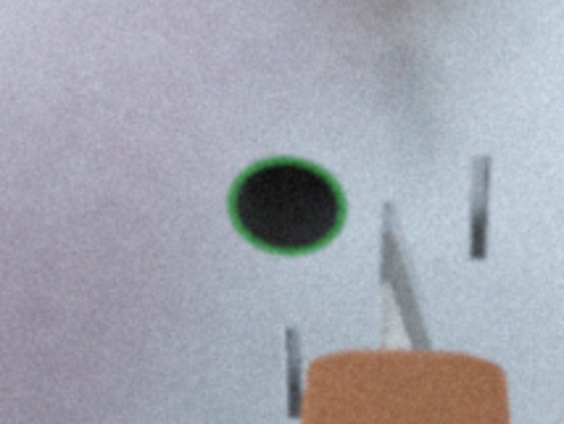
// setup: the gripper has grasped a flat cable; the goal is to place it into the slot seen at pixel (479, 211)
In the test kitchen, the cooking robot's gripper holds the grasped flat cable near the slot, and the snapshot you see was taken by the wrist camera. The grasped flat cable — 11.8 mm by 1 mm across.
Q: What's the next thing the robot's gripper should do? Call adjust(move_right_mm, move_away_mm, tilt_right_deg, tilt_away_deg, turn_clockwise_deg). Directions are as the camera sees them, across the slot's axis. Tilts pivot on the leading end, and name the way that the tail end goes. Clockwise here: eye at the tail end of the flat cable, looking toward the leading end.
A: adjust(7.0, 2.5, 0, 3, 16)
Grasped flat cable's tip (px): (406, 256)
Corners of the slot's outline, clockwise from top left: (473, 158), (489, 158), (485, 262), (470, 261)
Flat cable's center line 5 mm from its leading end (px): (406, 296)
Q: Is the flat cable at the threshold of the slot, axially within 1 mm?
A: No
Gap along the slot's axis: 0.87 cm
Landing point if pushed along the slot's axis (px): (406, 190)
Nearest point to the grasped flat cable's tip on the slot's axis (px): (485, 278)
